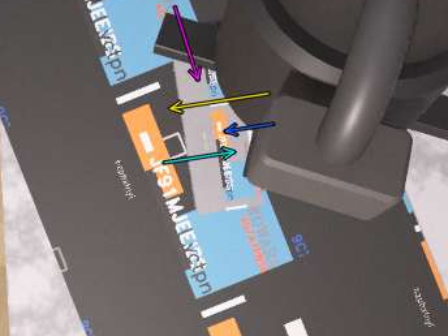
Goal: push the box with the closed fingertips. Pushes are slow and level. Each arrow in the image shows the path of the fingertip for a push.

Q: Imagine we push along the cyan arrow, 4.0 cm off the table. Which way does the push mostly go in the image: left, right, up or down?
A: right

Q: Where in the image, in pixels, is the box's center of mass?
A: (216, 131)

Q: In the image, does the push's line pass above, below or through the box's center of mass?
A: Below it

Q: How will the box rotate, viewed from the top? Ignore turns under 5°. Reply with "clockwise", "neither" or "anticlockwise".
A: anticlockwise
